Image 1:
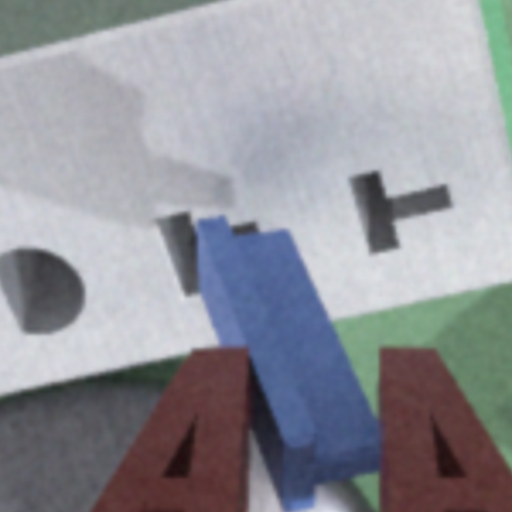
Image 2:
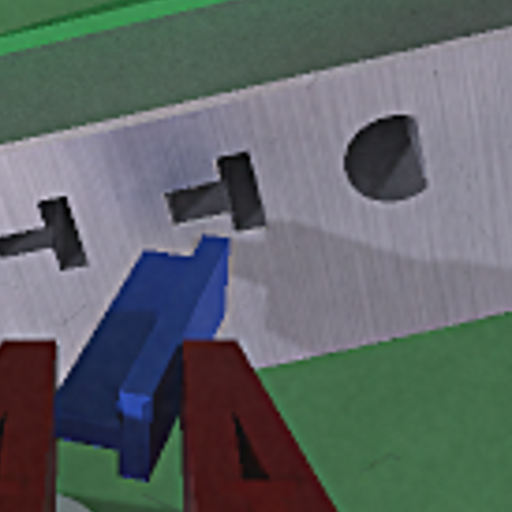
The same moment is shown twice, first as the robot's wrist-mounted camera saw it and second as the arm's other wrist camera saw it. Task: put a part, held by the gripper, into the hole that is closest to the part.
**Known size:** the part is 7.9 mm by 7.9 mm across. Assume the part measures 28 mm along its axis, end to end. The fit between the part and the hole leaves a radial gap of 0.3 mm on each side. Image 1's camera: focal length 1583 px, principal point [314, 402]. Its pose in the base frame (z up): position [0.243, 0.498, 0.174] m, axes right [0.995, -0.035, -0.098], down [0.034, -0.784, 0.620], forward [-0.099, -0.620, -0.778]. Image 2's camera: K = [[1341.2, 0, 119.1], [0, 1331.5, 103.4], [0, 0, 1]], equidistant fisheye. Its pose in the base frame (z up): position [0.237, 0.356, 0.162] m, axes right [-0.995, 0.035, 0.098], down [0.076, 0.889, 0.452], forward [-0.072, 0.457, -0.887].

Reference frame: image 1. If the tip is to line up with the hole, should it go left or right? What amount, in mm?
Left, 2.3 mm

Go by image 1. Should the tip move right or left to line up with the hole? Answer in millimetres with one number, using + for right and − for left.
-2.3

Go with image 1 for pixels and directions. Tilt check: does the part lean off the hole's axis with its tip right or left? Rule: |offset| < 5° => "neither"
Left

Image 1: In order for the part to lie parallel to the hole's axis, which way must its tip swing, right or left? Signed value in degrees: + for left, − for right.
-17

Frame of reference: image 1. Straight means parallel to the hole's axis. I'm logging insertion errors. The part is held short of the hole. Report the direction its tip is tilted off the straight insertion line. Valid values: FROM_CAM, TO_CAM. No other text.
TO_CAM

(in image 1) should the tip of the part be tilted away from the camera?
yes

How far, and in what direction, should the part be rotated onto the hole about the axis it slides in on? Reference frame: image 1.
15 degrees counterclockwise

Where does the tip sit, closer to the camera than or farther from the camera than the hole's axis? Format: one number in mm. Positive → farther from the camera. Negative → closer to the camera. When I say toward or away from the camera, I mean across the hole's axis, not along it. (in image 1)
-4.1

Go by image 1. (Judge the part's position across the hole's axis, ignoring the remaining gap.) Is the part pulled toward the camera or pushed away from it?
pulled
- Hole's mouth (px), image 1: [215, 250]
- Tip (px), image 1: [241, 245]
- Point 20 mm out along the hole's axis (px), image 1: [202, 382]
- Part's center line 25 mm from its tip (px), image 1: [327, 447]
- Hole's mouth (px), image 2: [213, 200]
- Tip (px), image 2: [186, 267]
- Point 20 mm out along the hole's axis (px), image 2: [228, 332]
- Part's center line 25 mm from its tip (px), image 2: [106, 416]
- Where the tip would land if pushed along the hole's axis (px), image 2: [184, 234]
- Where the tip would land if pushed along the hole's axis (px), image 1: [244, 213]
